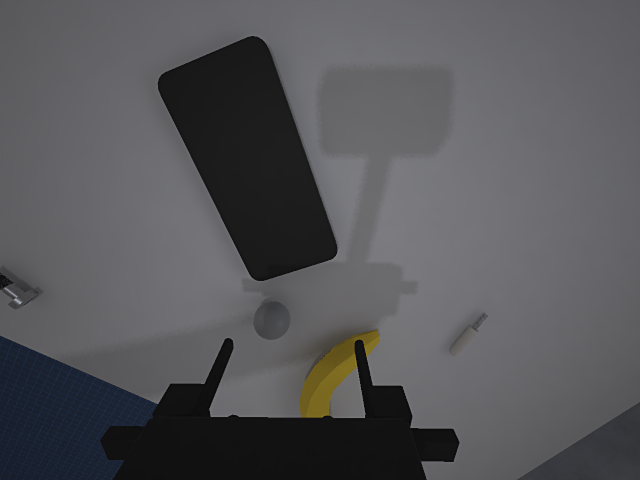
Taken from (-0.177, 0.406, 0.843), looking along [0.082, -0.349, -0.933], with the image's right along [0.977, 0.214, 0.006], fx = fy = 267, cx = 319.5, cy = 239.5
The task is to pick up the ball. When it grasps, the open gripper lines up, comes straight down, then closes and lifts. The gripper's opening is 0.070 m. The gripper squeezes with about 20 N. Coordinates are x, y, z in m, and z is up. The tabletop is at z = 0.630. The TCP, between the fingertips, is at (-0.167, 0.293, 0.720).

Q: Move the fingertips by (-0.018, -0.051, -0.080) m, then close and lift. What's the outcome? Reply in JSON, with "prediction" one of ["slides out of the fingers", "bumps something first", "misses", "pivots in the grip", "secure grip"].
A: {"prediction": "secure grip"}

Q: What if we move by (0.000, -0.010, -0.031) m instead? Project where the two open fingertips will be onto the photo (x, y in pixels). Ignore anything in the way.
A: (244, 323) and (344, 324)

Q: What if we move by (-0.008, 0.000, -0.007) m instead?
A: (223, 333) and (340, 334)

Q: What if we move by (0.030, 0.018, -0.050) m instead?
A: (297, 283) and (392, 284)

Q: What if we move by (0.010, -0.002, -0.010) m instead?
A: (254, 337) and (366, 338)
